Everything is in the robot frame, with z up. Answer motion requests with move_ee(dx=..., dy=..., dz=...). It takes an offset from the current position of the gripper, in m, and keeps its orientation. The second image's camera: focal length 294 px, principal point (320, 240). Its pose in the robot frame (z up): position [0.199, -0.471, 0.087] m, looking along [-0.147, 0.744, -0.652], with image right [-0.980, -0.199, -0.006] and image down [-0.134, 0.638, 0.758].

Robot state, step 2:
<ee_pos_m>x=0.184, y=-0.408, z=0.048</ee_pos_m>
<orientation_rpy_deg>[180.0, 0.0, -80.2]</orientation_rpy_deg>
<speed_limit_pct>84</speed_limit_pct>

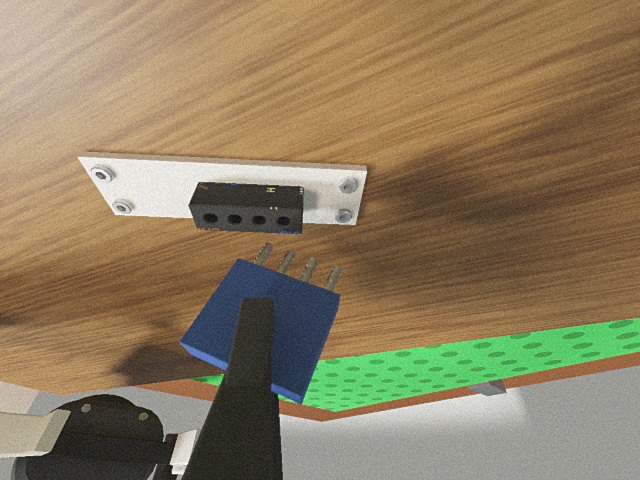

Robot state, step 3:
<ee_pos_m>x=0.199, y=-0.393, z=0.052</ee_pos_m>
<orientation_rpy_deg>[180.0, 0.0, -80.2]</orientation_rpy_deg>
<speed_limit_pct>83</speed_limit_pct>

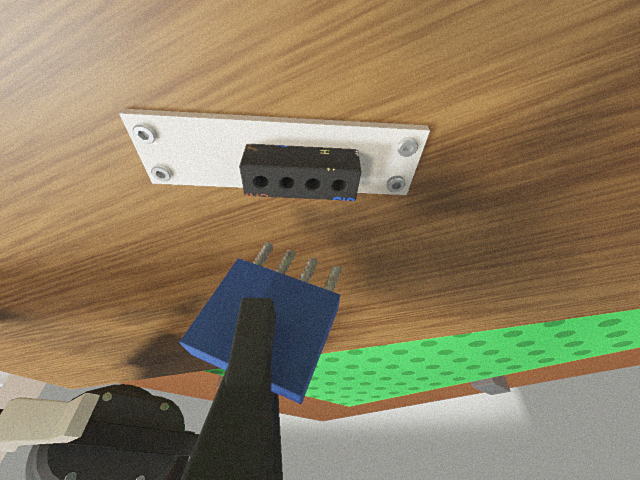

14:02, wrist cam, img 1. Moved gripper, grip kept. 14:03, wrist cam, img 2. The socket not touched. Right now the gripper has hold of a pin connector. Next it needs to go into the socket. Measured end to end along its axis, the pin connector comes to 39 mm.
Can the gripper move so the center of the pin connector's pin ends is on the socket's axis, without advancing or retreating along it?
move_ee(dx=0.004, dy=-0.018, dz=0.000)

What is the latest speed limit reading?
83%

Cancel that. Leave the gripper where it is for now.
move_ee(dx=0.000, dy=0.000, dz=0.000)
